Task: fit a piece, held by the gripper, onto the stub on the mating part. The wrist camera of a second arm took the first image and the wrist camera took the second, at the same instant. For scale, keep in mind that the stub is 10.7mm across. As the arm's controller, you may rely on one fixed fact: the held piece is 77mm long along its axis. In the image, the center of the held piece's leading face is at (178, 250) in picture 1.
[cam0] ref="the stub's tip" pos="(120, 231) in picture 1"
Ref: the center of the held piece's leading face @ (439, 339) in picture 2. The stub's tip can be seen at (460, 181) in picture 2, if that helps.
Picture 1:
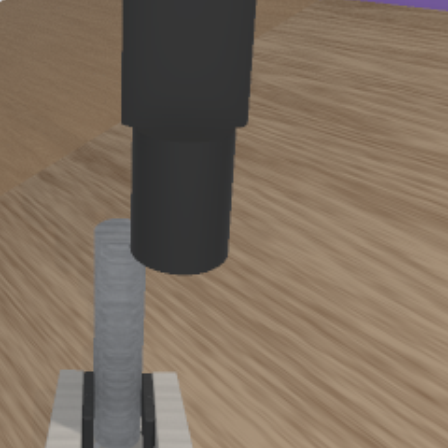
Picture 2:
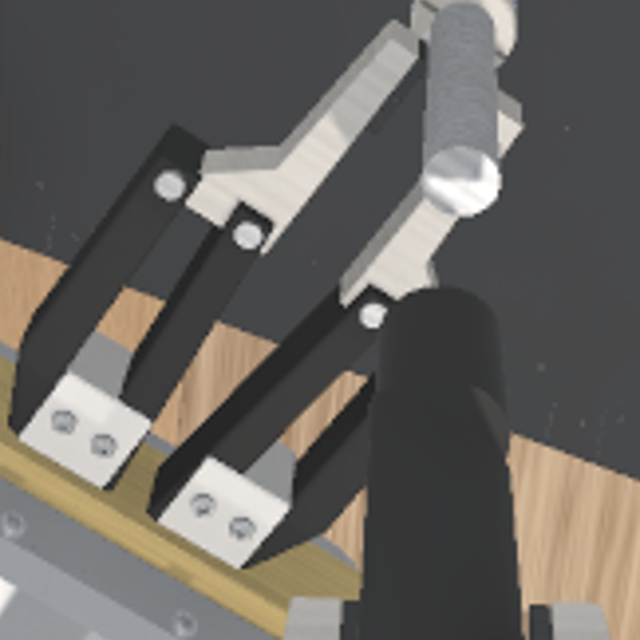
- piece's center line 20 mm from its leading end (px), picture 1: (183, 146)
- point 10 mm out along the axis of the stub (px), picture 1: (121, 188)
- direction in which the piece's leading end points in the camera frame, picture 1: [0.01, 0.94, 0.35]
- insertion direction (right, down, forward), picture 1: [0.01, 0.92, 0.40]
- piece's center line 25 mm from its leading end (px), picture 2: (441, 442)
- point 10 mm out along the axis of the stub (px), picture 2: (460, 217)
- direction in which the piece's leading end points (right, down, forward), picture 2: [0.05, -0.36, 0.93]
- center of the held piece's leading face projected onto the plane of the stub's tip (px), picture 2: (440, 310)
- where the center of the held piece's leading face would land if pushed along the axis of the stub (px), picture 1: (176, 285)
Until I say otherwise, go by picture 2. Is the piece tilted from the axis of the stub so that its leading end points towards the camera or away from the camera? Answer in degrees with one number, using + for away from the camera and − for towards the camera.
3
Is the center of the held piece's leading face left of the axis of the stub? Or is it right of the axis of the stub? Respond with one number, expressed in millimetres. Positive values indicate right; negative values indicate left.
-2.3
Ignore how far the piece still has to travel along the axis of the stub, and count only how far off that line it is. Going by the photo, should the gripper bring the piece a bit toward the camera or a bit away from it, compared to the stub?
A bit toward the camera, 20.7 mm.
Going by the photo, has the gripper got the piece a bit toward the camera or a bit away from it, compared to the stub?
A bit away from the camera, 20.7 mm.
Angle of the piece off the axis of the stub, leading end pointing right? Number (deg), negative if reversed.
-2
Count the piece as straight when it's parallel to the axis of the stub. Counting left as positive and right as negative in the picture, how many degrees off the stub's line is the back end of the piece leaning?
-2°
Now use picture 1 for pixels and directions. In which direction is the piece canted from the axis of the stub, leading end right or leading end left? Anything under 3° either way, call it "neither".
neither
